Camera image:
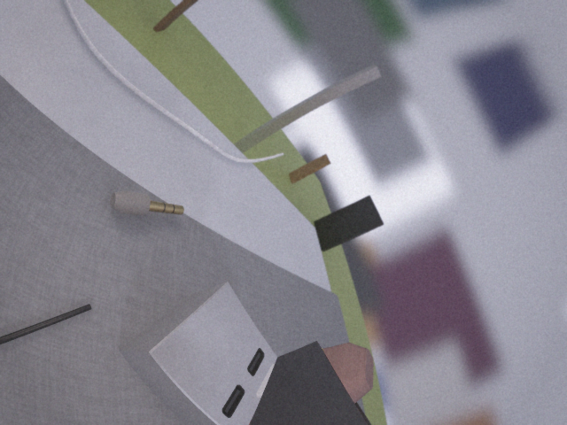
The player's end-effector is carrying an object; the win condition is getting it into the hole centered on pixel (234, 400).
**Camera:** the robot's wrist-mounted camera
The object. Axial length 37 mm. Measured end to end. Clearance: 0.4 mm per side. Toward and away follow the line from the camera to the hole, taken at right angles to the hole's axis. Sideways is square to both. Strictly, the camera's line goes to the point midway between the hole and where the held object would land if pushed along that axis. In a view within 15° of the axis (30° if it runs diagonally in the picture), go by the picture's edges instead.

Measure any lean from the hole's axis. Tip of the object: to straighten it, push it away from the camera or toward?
Toward
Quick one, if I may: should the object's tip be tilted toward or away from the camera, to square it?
Toward
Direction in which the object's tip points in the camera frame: [-0.82, 0.44, 0.37]
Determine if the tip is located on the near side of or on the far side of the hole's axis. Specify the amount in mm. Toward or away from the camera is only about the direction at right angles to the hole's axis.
7.6 mm to the near side
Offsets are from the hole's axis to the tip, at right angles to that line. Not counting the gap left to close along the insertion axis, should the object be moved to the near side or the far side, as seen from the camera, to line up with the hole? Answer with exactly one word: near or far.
far
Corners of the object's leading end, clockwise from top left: [272, 362], [280, 371], [263, 404], [254, 395]
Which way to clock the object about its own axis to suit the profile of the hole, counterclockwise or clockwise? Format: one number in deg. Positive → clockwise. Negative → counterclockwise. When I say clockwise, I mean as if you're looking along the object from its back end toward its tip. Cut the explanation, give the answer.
0
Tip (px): [268, 382]
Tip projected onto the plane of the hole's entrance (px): [221, 383]
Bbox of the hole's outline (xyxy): [220, 382, 245, 419]
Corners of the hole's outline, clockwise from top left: [238, 382], [245, 391], [229, 419], [220, 411]
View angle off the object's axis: 52°
